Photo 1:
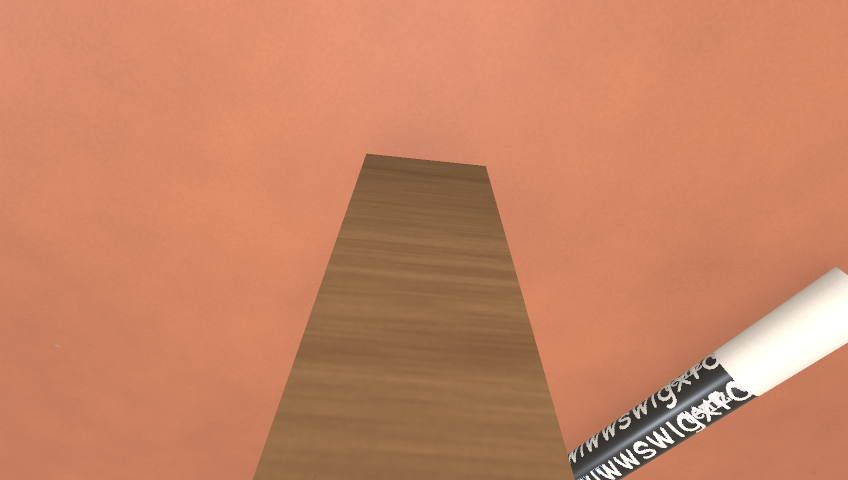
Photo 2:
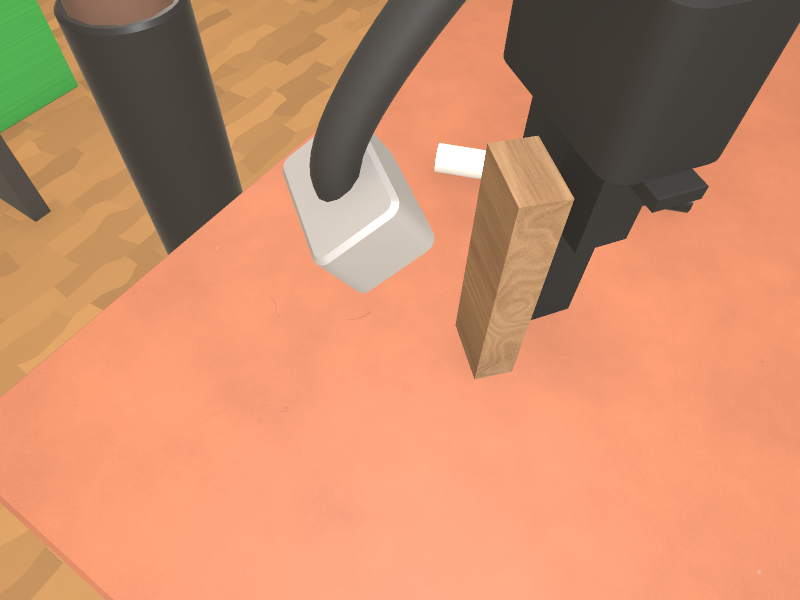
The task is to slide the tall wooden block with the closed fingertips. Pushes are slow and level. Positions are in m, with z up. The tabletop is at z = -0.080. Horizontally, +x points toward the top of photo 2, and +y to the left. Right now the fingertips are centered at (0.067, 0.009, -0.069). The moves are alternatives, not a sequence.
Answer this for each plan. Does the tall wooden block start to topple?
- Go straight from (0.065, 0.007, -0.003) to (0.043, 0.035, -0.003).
Yes
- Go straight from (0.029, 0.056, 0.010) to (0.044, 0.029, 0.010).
Yes
